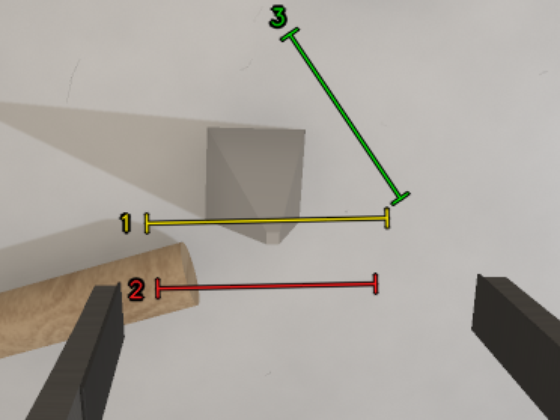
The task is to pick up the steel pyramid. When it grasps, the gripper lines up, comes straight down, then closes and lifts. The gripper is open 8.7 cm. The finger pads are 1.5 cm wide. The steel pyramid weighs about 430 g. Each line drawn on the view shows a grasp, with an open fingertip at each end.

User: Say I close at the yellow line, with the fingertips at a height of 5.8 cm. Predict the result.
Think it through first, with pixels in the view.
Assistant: Open fingertips: [146, 223] and [387, 218]
Way in: clear.
The fingers overlap it by 1.4 cm from their tips.
Width at the pads: 1.2 cm
Once gripped, the pads press on it about 15° from head-on.
Weight: about 430 g
Center of mass: [258, 188], 0.0 cm horizontally from the middle of where it's gripped
The pads can hold that.
Answer: It's held firmly, and lifts cleanly.
